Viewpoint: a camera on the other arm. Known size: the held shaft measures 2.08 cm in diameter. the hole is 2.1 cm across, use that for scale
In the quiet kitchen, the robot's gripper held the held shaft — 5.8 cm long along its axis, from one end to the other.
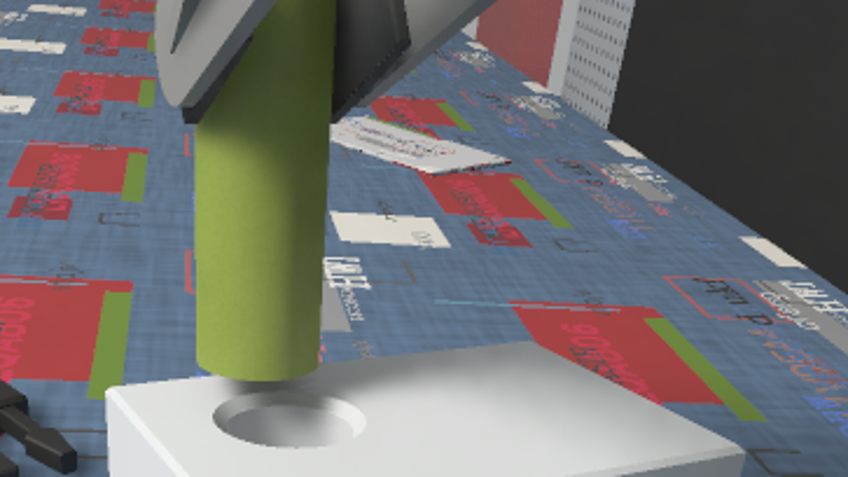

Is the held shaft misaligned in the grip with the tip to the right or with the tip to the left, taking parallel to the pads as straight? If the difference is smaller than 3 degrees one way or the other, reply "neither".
neither
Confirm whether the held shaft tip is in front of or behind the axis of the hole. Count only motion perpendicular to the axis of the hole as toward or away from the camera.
behind
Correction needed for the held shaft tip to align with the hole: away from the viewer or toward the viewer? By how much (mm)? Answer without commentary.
toward, 12.2 mm
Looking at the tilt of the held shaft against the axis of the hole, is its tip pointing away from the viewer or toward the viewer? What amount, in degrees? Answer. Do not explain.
0 degrees
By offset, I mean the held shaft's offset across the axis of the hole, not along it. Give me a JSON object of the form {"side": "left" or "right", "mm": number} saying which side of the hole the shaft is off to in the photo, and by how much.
{"side": "left", "mm": 5.6}
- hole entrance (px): (289, 417)
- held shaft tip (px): (257, 360)
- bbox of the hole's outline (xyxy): [224, 395, 354, 443]
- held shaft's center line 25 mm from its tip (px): (261, 209)
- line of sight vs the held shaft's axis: 71 degrees
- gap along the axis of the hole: 5.4 mm
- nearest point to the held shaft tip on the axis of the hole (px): (290, 386)
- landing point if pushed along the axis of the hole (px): (257, 390)
